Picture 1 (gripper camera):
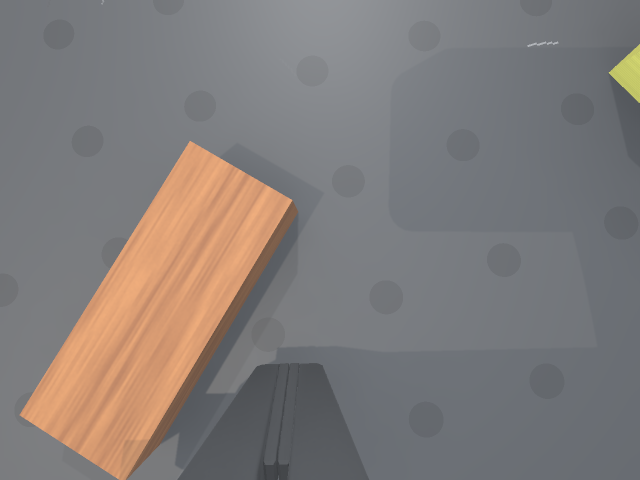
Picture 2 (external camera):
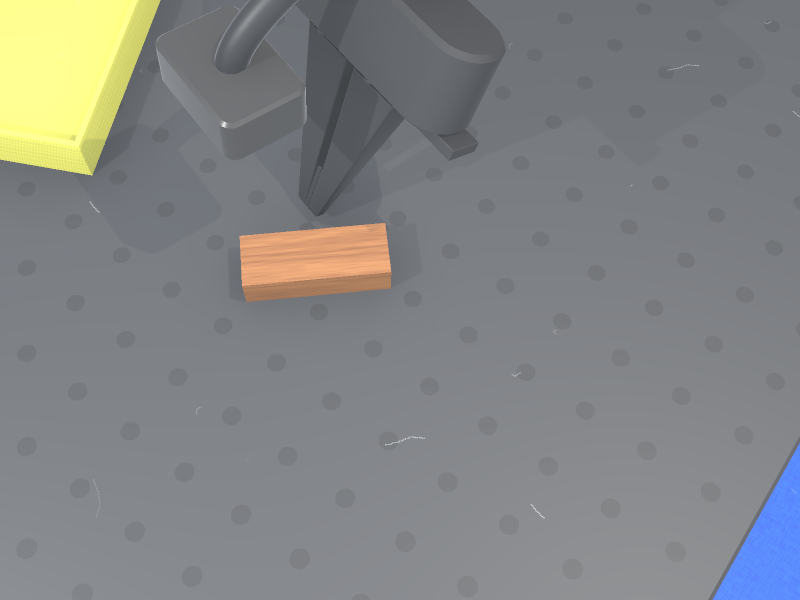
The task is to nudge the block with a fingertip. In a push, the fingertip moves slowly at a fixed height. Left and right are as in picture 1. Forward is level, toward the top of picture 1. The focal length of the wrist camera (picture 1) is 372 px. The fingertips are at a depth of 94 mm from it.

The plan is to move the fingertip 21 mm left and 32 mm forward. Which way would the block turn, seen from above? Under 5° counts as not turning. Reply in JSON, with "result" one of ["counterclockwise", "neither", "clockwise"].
{"result": "counterclockwise"}
